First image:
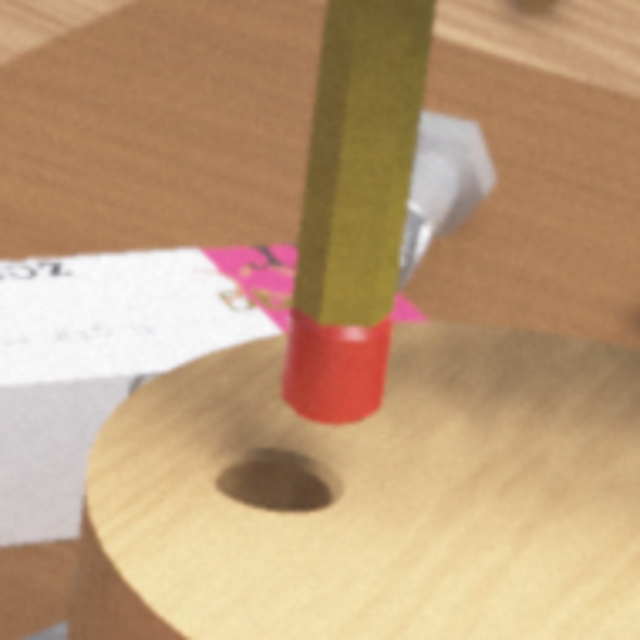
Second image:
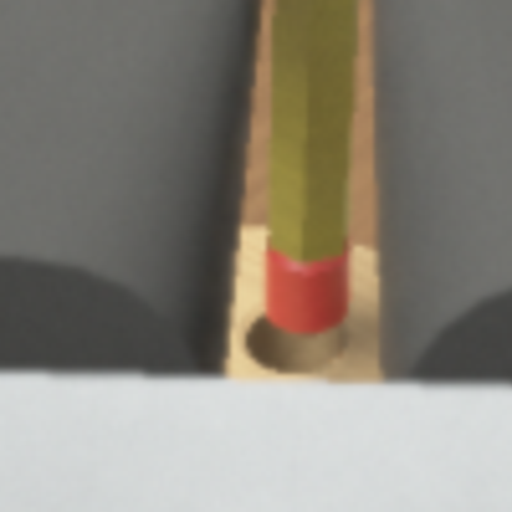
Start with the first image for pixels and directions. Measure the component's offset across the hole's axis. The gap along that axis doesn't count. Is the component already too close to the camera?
No

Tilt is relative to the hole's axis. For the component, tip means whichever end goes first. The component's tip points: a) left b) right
b

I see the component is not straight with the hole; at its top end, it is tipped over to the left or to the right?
It is tipped to the left.

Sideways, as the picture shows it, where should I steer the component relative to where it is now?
Further left
